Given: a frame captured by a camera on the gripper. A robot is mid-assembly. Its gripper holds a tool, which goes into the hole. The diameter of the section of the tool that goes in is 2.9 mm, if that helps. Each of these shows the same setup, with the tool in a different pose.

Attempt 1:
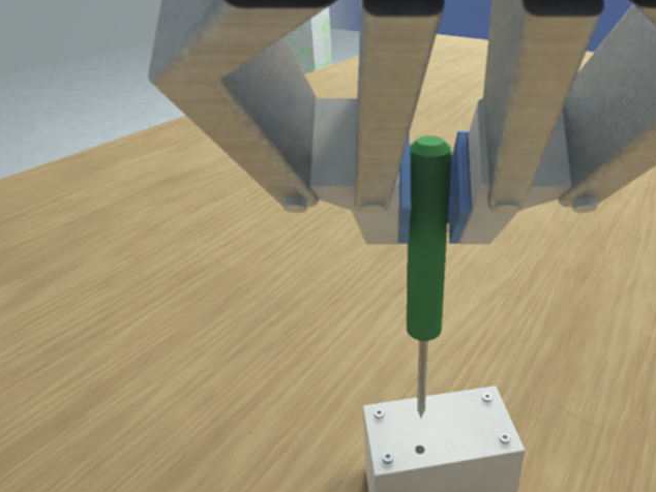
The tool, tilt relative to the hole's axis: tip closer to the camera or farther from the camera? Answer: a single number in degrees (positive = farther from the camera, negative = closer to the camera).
0.0

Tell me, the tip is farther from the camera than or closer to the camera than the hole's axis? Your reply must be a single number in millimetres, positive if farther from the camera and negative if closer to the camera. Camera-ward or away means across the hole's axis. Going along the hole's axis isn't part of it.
0.0

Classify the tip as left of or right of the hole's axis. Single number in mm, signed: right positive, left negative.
0.0

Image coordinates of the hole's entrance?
(419, 449)

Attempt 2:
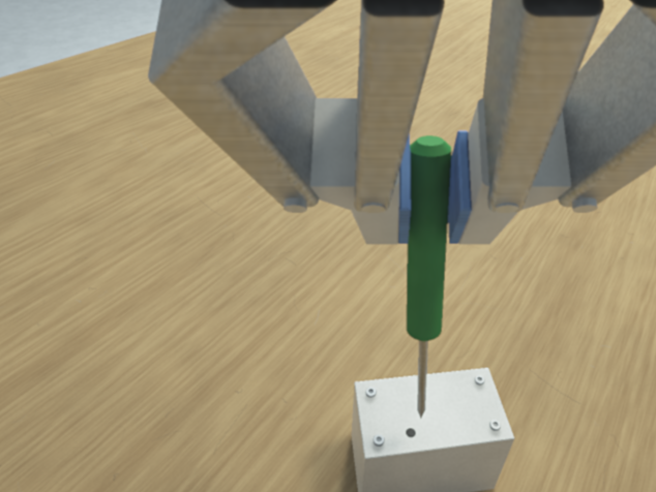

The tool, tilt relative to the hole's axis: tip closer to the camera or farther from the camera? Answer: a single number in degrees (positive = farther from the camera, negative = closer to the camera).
-7.7

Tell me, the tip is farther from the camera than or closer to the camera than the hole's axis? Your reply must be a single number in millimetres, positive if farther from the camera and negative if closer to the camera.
-0.6

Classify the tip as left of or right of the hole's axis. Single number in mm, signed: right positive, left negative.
2.5

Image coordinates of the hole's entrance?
(410, 432)

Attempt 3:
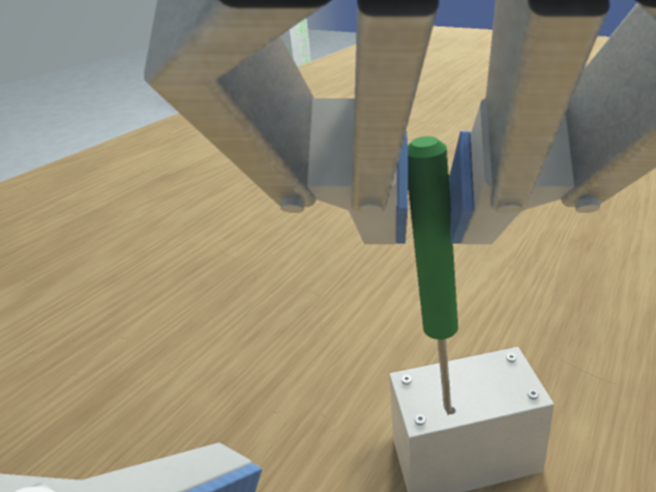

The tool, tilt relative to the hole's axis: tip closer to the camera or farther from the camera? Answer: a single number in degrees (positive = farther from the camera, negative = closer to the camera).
0.8

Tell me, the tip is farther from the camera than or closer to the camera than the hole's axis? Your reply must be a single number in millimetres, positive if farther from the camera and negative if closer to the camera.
-7.0

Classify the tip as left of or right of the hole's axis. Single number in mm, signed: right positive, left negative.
-0.9

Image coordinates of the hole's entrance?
(450, 410)

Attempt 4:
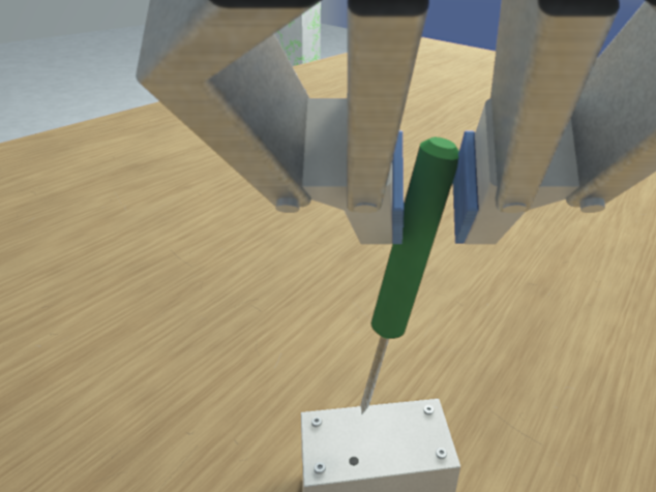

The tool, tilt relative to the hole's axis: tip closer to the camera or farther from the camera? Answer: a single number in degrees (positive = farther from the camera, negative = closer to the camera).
0.0

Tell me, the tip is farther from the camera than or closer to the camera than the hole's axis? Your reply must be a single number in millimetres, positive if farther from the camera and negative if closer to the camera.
4.5

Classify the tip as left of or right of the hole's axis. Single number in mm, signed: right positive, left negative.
1.9

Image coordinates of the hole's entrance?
(353, 461)

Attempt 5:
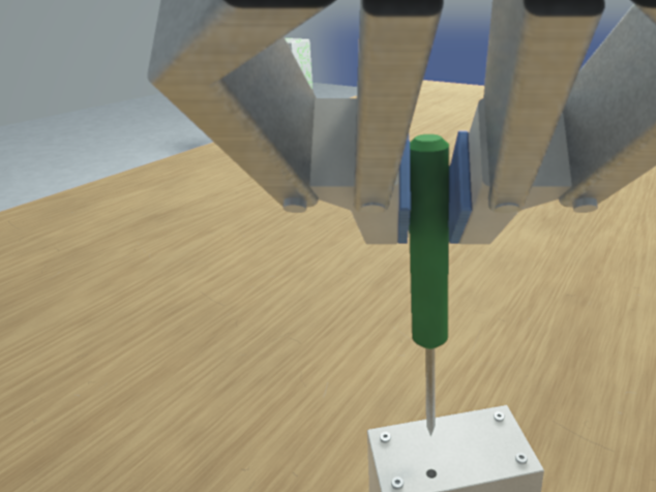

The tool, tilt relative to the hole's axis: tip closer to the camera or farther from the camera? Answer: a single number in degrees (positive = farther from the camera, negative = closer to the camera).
0.2

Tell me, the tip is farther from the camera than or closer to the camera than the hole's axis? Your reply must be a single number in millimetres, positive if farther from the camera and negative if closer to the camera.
4.5

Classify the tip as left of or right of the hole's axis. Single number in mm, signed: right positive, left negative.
-0.6

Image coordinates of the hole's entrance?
(431, 473)

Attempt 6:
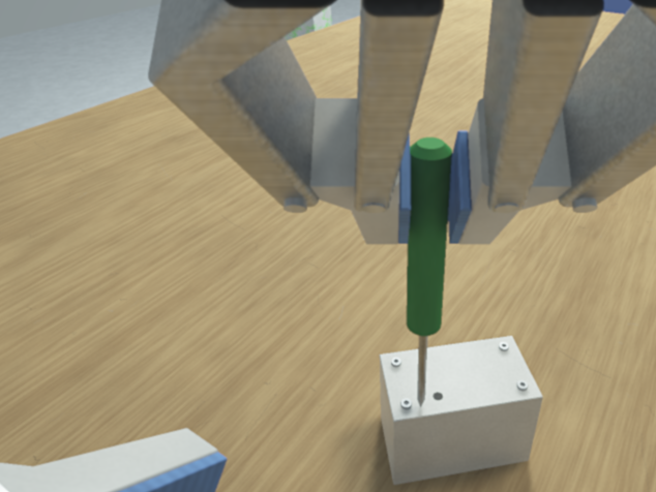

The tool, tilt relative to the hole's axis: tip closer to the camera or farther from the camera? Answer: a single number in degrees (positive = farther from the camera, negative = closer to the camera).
0.0

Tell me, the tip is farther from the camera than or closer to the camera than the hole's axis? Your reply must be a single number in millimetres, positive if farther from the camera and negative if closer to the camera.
-5.1

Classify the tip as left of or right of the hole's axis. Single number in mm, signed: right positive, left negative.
-5.7

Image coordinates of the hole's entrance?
(437, 396)

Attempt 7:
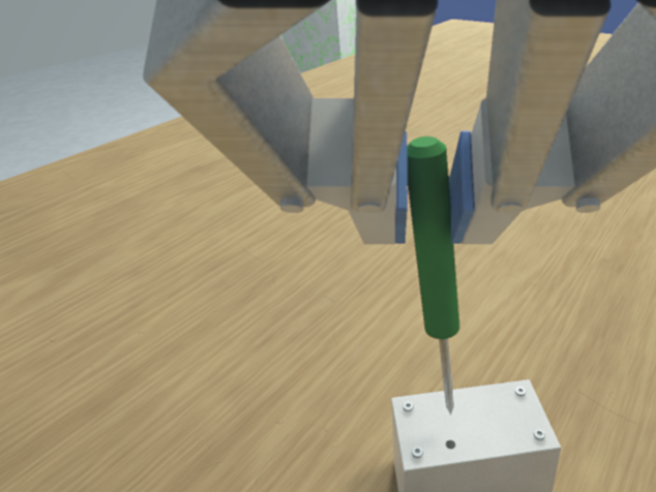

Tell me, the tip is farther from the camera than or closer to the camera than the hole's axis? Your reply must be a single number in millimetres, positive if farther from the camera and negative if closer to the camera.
4.6

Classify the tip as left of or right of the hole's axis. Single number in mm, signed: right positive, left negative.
-0.3

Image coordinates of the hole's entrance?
(450, 444)

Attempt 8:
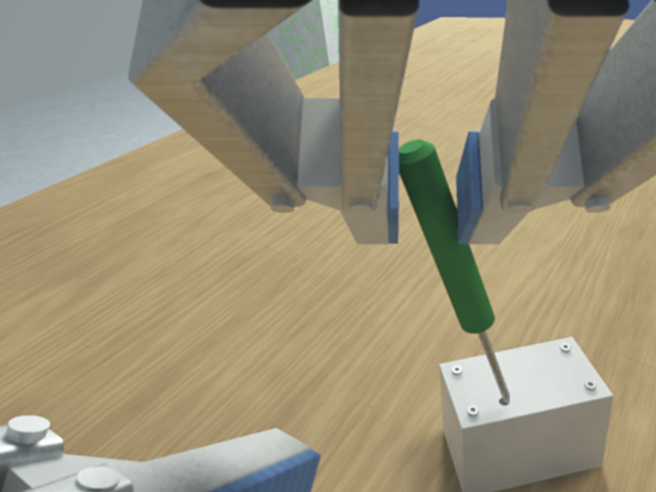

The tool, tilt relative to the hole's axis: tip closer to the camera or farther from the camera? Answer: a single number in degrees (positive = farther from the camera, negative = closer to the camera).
4.0

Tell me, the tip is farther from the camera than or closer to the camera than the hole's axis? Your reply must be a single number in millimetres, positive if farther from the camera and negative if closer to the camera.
-3.1

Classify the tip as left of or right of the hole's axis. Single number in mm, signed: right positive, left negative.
1.6

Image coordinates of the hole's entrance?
(504, 401)
